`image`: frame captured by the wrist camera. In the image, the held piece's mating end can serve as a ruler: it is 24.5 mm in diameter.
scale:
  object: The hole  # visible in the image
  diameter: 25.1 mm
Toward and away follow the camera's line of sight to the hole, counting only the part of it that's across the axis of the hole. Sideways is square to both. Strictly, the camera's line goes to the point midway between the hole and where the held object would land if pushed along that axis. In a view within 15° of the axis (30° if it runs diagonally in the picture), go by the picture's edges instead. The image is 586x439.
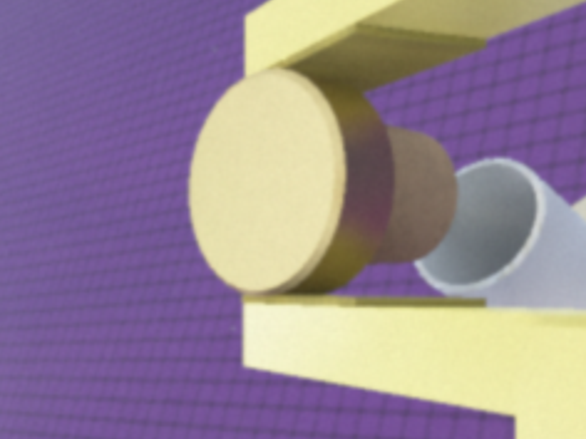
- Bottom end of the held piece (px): (402, 197)
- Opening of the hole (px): (474, 223)
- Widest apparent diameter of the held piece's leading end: 133 px
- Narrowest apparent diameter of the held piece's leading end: 103 px
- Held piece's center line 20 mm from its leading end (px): (320, 189)
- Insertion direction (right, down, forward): [0.71, 0.40, 0.59]
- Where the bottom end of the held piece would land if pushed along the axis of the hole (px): (468, 248)
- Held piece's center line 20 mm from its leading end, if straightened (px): (330, 141)

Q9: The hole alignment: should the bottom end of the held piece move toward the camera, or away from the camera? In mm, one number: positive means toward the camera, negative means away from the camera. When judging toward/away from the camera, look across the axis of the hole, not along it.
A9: -3

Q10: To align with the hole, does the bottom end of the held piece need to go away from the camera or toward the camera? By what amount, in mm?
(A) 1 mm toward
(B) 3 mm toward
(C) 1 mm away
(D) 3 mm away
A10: D

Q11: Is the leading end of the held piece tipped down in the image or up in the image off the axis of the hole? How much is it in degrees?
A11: Up, 19.7 degrees

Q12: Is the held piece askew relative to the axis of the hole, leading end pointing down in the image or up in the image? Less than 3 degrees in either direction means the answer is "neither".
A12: Up
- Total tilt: 22.7 degrees
